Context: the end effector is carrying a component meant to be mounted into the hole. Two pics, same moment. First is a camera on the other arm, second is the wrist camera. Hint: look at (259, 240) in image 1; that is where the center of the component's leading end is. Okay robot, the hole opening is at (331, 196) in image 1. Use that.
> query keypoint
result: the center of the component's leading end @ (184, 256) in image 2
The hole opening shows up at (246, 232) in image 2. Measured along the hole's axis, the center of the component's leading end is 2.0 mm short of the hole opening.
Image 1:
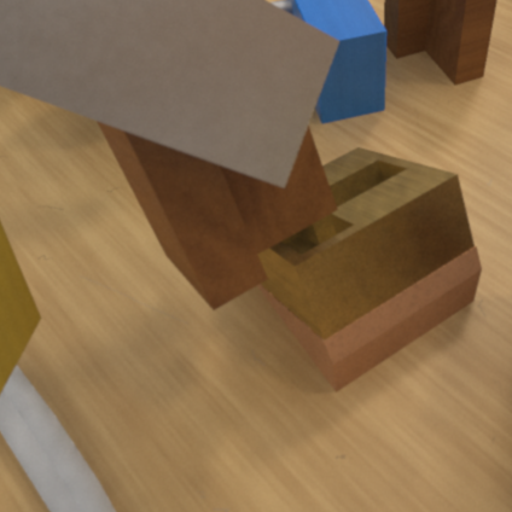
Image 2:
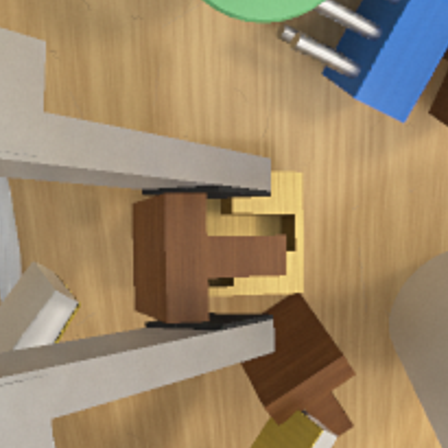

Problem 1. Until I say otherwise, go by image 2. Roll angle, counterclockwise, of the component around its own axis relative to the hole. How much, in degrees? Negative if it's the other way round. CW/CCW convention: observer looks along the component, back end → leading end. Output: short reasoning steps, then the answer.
Across its leading end, its midline runs from (183, 203) to (185, 308)
Matched to the hole, that would run from (184, 203) to (185, 308)
So it's rolled about 0°
Answer: 0
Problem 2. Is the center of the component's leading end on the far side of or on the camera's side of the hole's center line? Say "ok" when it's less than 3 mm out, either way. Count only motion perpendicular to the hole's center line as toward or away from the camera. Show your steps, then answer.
Image 2: leading end at (184, 256), hole at (246, 232)
Image 1: leading end at (259, 240), hole at (331, 196)
Let g be the gap along the axis, d the offset away from image 2's camera, and s the offset downward in image 2
s ≈ 5.9 mm
In image 2 it looks -17.4 mm out along the axis: 0.32 g + 0.95 d - 0.04 s = -17.4
In image 1 it looks -3.1 mm out along the axis: 0.92 g + 0.15 d - 0.35 s = -3.1
Solving: g = 1.9 mm, d = -18.7 mm
Answer: camera's side
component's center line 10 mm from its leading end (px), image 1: (238, 191)
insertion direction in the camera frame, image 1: [0.31, 0.84, 0.44]
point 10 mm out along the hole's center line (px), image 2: (257, 232)
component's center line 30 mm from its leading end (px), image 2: (215, 256)
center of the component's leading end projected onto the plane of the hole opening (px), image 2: (182, 255)
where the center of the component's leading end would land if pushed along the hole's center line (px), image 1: (263, 249)
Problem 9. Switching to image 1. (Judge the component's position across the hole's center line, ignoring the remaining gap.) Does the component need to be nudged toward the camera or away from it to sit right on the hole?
Away from it
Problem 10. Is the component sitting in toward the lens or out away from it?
in
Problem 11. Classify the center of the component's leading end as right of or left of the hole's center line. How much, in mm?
left, 15.7 mm
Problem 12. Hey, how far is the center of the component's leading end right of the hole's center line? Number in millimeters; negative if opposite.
-15.7
